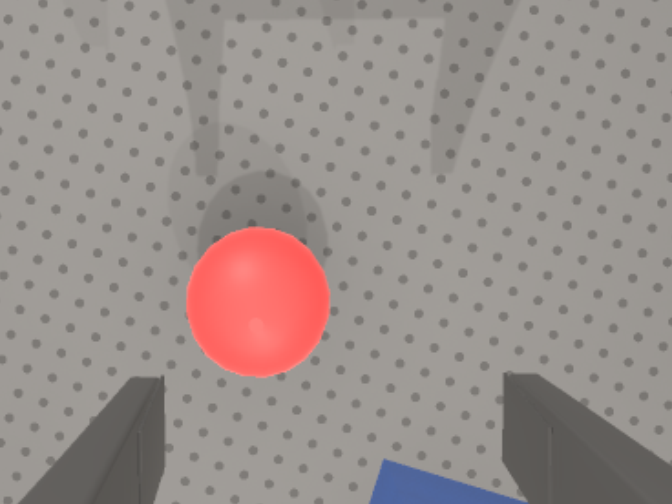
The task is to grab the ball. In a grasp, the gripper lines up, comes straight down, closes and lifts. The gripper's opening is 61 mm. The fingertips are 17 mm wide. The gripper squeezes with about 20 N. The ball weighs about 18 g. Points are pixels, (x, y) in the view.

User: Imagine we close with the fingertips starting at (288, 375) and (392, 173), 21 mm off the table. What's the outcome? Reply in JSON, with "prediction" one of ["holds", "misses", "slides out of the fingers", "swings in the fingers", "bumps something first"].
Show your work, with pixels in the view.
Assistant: Way in: a finger hits the ball at (261, 375).
Answer: {"prediction": "bumps something first"}
